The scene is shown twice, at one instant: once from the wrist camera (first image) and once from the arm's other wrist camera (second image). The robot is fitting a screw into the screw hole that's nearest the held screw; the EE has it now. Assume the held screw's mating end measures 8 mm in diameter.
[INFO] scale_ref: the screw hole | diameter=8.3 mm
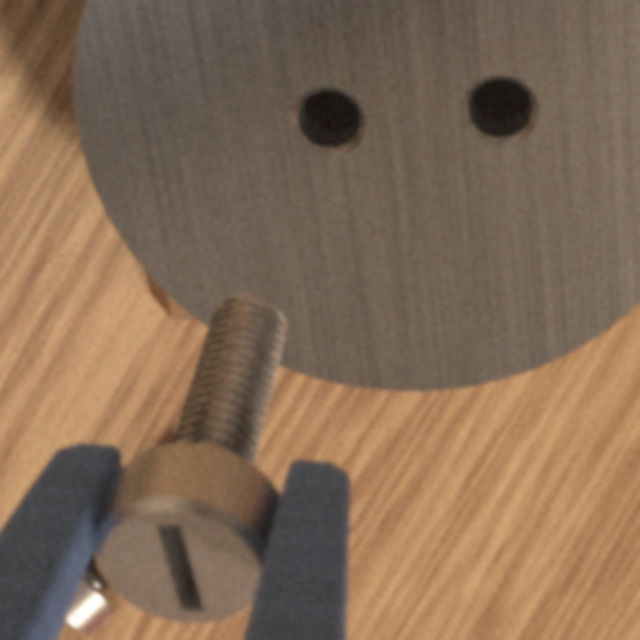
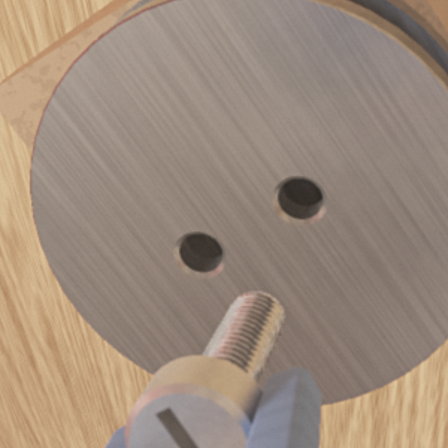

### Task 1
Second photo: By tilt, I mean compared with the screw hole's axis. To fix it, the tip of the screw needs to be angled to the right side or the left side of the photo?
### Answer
It needs to be angled to the left side.
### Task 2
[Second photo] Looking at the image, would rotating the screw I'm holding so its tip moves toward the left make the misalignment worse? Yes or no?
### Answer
No
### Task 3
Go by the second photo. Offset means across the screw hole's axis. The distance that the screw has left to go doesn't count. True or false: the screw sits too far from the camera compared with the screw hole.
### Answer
False
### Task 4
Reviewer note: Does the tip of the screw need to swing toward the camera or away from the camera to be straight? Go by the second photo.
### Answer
The tip needs to swing 4.7° toward the camera.
